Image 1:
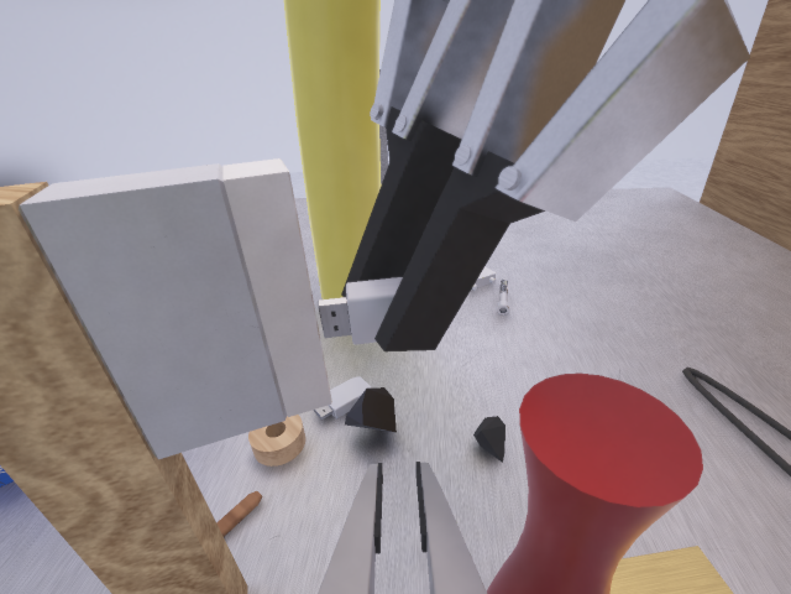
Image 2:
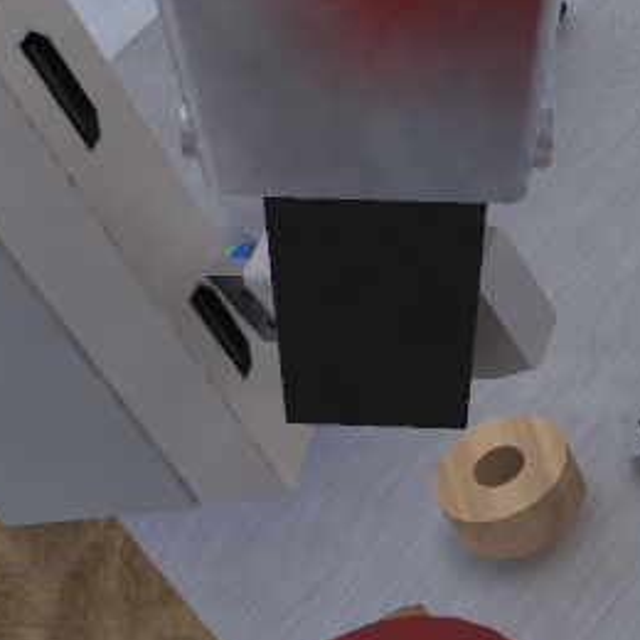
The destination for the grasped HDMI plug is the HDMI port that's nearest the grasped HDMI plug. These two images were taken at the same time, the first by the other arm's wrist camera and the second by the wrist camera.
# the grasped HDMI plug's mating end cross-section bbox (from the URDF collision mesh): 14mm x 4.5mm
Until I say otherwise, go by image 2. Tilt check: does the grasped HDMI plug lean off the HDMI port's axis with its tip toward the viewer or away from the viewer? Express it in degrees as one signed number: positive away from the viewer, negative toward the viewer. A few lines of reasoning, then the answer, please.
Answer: If it were straight, the grasped HDMI plug would be seen about 57° from end-on
It's seen about 48° from end-on
Its rear end leans 57 - 48 = 9° toward the viewer, so its tip points away from the viewer
Final answer: 9

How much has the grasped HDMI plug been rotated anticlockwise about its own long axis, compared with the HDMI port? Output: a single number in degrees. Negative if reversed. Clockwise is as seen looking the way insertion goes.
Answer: 9

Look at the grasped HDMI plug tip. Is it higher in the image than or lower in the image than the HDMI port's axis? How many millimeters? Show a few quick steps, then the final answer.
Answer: Tip at (241, 295), HDMI port at (224, 328)
Gap along the axis ≈ 2.4 mm
Pushed straight in, it lands at (226, 298)
Its miss has a component of 29.3 px toward the top of the picture
Scale that way ≈ 7.79 px/mm
Offset = 29.3 / 7.79 = 3.8 mm
Final answer: 3.8 mm higher

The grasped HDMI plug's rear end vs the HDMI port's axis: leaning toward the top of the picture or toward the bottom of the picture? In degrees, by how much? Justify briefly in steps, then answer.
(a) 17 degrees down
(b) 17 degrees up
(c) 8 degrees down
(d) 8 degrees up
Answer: Tip at (241, 295)
30 mm back along its center line: (434, 299)
If it were straight, that would be at (452, 259)
The difference has a component of 36.2 px toward the bottom of the picture
At about 8.58 px/mm, that's 36.2 / 8.58 = 4.2 mm
Its rear end leans asin(4.2 / 30) = 8° that way, so its tip points toward the top of the picture
Final answer: c

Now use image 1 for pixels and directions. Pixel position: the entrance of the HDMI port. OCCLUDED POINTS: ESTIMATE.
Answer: (316, 330)

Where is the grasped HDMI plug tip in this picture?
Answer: (321, 318)

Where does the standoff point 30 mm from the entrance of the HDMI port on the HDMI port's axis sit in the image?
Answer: (405, 308)

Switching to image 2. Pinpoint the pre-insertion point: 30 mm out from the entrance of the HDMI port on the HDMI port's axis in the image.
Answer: (433, 294)

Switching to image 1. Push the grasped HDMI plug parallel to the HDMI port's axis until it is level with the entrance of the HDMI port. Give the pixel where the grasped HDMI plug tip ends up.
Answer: (313, 319)
